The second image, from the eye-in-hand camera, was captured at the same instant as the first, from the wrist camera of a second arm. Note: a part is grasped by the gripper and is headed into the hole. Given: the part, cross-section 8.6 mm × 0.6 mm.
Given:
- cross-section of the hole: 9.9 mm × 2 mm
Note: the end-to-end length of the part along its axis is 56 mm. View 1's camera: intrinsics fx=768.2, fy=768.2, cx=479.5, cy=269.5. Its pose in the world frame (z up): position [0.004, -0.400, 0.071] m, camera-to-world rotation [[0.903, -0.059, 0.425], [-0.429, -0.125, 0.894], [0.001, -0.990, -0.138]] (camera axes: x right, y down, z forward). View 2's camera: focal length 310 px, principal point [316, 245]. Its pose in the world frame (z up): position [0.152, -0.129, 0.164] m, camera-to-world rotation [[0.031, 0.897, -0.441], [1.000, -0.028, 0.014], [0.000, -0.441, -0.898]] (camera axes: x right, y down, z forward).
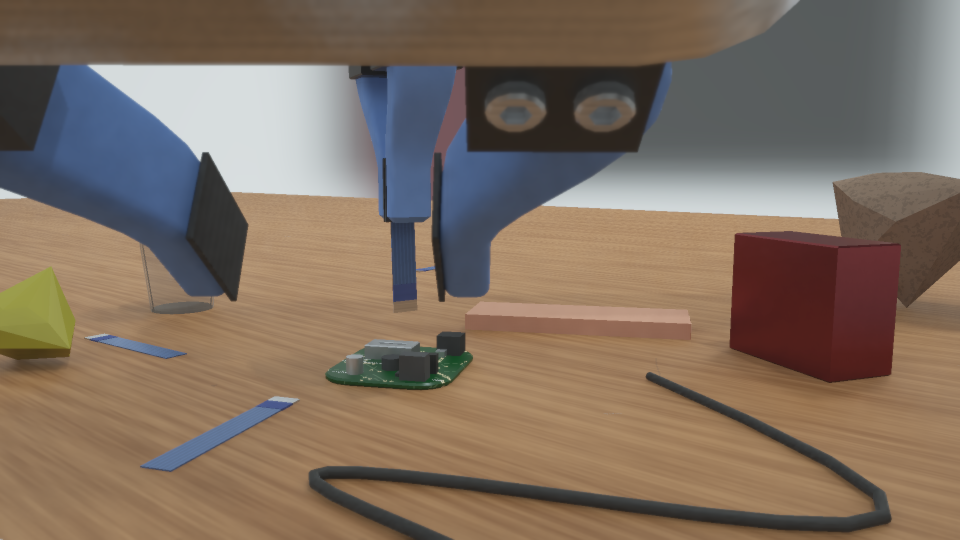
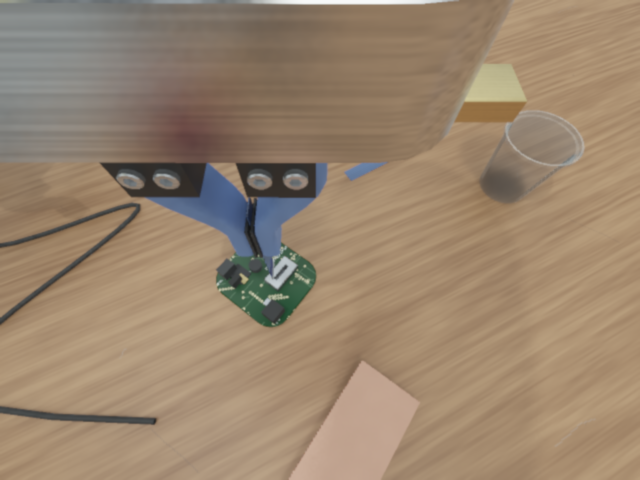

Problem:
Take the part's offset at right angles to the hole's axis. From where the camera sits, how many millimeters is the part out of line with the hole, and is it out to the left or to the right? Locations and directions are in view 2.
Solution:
4 mm, to the left
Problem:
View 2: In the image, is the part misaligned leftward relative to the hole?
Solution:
Yes
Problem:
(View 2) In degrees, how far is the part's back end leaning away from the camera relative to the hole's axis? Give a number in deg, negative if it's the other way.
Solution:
2
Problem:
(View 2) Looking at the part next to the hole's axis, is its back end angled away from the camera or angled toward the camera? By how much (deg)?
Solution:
away, 2°
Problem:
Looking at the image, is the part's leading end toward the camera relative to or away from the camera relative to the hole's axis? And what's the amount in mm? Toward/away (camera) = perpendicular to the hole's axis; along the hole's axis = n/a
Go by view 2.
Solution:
toward, 3 mm
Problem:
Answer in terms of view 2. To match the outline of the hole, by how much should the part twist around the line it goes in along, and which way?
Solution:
Clockwise, 37°.
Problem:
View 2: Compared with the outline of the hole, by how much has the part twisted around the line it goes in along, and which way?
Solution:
Anticlockwise, 37°.
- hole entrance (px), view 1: [392, 343]
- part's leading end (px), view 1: [405, 311]
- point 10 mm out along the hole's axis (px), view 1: [391, 315]
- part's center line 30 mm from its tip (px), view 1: [402, 226]
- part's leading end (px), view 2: [273, 271]
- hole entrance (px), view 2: [281, 272]
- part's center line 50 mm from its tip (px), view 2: [251, 216]
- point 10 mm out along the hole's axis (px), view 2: [279, 264]
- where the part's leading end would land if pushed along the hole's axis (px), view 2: [275, 279]
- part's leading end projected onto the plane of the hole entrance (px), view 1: [405, 343]
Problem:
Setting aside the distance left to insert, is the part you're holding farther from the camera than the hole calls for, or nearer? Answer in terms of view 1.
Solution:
Nearer
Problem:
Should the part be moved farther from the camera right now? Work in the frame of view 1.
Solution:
Yes
